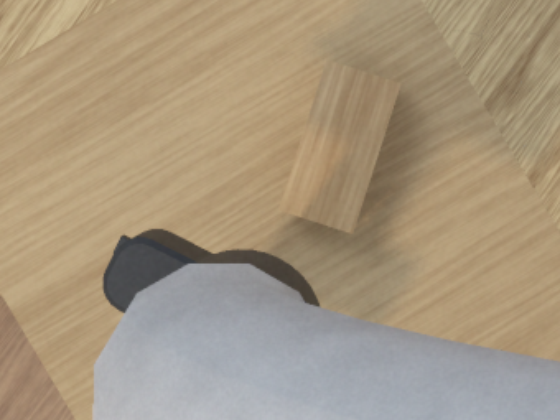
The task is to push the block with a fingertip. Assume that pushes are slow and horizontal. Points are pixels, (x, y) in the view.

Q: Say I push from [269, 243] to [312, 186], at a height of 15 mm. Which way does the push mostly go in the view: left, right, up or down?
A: up

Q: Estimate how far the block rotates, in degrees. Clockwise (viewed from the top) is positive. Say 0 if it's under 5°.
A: 0
